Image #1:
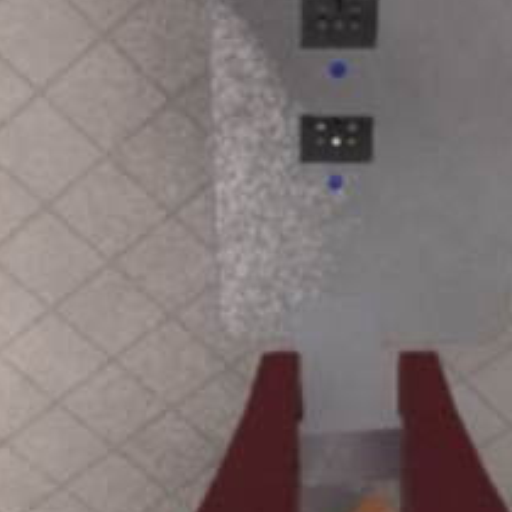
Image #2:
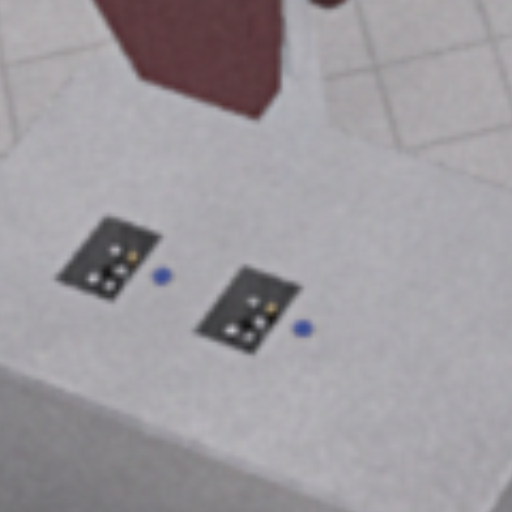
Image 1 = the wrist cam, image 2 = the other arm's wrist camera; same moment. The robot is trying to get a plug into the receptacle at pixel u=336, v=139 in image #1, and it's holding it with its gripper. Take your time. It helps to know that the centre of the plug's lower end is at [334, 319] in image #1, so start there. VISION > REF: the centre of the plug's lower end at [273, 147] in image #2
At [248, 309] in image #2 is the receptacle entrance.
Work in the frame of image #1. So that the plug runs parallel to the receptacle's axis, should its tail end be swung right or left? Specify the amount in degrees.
left, 4°

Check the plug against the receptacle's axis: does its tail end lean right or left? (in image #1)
right

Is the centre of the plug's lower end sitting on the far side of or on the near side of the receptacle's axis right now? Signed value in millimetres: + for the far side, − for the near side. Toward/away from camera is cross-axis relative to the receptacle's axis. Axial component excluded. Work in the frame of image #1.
9
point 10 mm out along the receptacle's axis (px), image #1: [336, 178]
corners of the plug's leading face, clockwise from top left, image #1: [294, 299], [372, 294], [373, 339], [296, 344]
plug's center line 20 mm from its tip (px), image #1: [348, 432]
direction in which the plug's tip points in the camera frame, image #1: [-0.06, -0.57, 0.82]
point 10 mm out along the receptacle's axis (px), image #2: [228, 243]
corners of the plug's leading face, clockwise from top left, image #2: [265, 105], [329, 125], [280, 191], [215, 170]
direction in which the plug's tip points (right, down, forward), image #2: [-0.01, 0.63, 0.78]
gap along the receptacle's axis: 27 mm
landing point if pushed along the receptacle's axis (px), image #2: [324, 339]
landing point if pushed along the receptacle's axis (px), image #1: [334, 198]

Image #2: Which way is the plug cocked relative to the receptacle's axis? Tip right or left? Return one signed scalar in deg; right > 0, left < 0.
-3

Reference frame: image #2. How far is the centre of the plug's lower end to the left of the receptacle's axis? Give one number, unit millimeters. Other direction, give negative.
-6

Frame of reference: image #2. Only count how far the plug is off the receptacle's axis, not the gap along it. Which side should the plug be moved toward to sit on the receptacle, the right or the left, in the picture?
left
